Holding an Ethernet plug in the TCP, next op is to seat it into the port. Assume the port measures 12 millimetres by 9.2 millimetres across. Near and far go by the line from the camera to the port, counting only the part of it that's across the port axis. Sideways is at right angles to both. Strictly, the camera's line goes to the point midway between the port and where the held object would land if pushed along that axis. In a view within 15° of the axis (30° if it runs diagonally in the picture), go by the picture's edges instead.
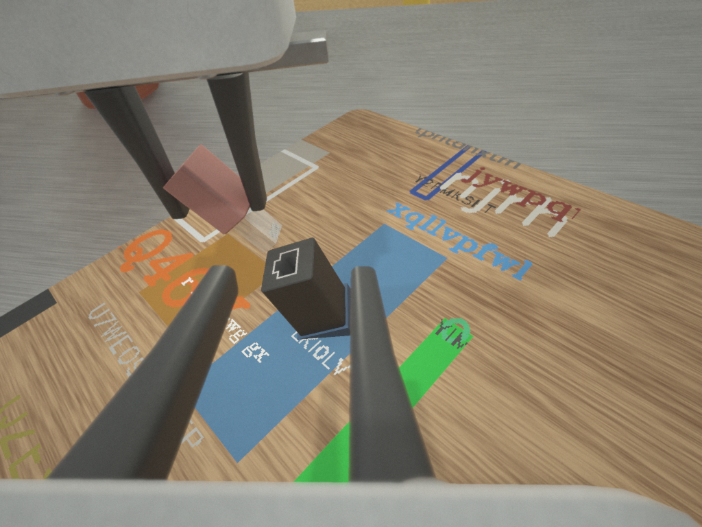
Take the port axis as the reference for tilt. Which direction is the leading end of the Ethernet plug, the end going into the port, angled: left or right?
right

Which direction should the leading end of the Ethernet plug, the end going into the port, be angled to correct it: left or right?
left

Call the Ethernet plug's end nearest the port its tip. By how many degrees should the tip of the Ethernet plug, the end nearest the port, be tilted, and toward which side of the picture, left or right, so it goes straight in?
14.4° to the left

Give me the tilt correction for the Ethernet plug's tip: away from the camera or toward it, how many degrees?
Away from the camera, 18.3°

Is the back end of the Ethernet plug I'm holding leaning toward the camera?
No.

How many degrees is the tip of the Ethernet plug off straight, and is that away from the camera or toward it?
18.3°, toward the camera

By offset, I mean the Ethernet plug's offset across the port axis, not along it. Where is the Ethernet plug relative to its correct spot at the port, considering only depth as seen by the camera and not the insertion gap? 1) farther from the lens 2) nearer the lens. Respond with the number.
1

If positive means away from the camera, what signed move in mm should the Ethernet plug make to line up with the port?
-2.2 mm

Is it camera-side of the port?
No.
